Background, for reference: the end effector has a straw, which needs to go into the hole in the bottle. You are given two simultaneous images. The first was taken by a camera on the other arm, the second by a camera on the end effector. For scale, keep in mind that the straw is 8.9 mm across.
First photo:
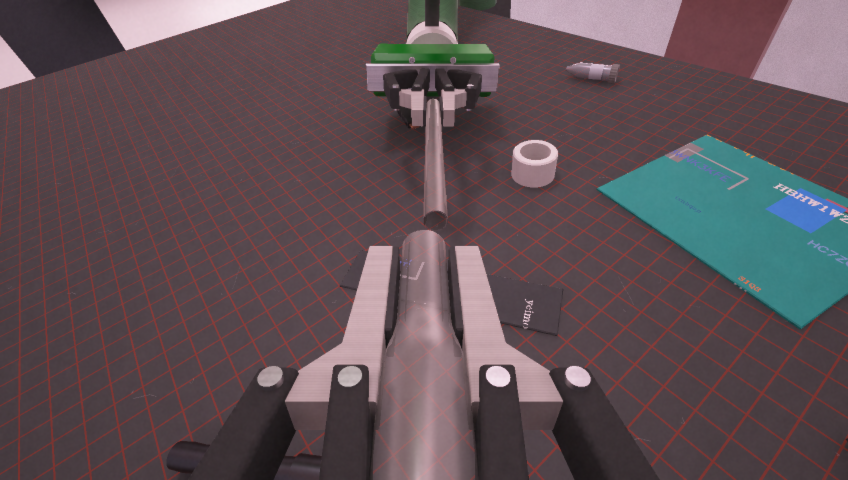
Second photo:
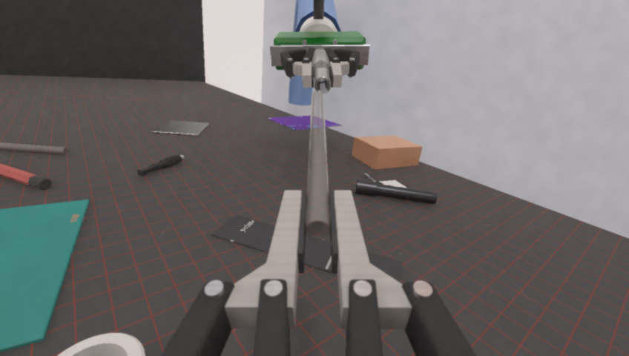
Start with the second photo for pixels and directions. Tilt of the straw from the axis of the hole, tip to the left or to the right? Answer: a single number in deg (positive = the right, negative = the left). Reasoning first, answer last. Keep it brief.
Tip at (317, 96)
50 mm back along its center line: (317, 123)
If it were straight, that would be at (318, 122)
The difference has a component of 1.1 px to the left
At about 1.66 px/mm, that's 1.1 / 1.66 = 0.7 mm
Its rear end leans asin(0.7 / 50) = 1° that way, so its tip points to the right
Answer: 1
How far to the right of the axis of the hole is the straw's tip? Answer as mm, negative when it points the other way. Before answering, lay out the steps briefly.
Tip at (317, 96), hole at (322, 85)
Gap along the axis ≈ 18.9 mm
Pushed straight in, it lands at (317, 88)
Its miss has a component of 5.4 px to the left
Scale that way ≈ 1.25 px/mm
Offset = 5.4 / 1.25 = 4.3 mm
Answer: -4.3
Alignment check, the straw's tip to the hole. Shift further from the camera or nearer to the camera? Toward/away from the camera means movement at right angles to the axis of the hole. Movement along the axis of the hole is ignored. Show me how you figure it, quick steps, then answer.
The second photo: tip at (317, 96), hole at (322, 85)
The first photo: tip at (435, 220), hole at (423, 246)
Let g be the gap along the axis, d the offset away from the second photo's camera, and s the offset to the right in the second photo
s ≈ -4.3 mm
In the second photo it looks 7.1 mm out along the axis: 0.27 g + 0.96 d + 0.03 s = 7.1
In the first photo it looks 9.3 mm out along the axis: 0.59 g - 0.8 d + 0.06 s = 9.3
Solving: g = 19.1 mm, d = 2.2 mm
Answer: nearer
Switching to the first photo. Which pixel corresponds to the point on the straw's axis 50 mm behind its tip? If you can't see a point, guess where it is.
(434, 163)
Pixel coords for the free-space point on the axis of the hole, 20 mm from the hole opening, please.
(423, 213)
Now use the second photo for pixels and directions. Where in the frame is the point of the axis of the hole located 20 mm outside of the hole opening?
(323, 93)
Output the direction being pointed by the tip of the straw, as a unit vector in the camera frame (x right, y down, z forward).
[0.01, -0.56, 0.83]
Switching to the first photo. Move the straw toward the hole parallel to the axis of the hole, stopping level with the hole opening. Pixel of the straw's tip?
(437, 253)
